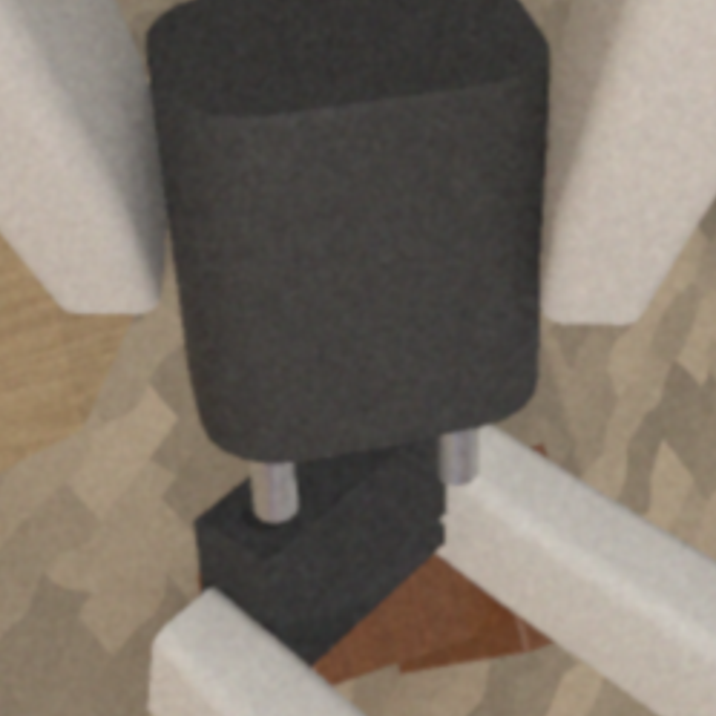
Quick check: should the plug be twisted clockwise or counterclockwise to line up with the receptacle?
counterclockwise
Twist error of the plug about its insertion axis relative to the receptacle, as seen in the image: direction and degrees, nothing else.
clockwise 35.8°
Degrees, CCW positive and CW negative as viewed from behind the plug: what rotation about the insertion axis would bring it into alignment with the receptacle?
35.8°
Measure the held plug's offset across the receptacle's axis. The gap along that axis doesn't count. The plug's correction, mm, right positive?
-4 mm
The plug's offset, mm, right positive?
4 mm
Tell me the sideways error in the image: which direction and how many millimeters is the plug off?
Right, 4 mm
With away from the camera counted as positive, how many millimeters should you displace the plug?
9 mm
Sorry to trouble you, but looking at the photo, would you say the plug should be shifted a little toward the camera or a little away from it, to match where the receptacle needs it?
away
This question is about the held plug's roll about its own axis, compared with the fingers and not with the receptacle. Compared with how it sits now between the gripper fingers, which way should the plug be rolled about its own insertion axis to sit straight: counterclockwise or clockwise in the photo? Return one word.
clockwise
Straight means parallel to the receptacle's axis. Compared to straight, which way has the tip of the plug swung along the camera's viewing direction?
Toward the camera
